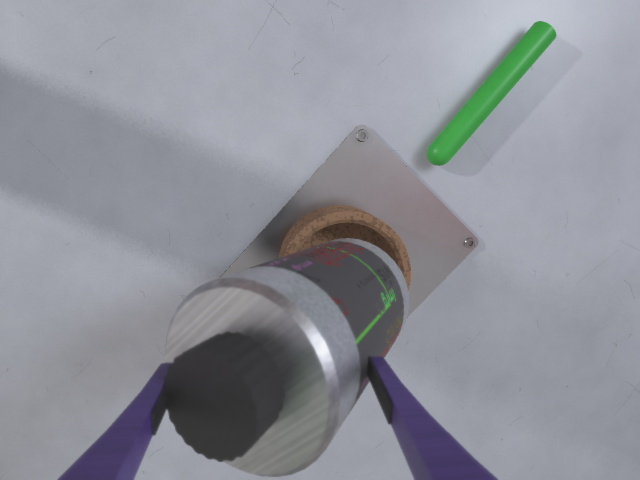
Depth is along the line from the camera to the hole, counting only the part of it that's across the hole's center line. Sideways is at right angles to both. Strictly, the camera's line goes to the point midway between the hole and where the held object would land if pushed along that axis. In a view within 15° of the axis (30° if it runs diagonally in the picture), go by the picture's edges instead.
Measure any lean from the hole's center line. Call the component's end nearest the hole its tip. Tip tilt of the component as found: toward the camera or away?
As found, the tip is tilted 19° away from the camera.
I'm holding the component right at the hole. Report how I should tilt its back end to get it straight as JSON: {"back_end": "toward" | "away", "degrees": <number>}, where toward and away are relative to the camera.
{"back_end": "away", "degrees": 19}
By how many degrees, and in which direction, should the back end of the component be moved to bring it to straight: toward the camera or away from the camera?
19°, away from the camera
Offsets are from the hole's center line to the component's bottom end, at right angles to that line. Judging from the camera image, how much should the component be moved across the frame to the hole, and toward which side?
2.3 mm toward the right
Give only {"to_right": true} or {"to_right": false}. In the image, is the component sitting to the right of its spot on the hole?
{"to_right": false}
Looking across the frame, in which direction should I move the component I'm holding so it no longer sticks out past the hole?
To the right.
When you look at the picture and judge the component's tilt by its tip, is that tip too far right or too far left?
The tip is too far right.
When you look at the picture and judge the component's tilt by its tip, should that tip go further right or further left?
The tip should go further left.
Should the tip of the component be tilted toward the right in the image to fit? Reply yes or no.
no
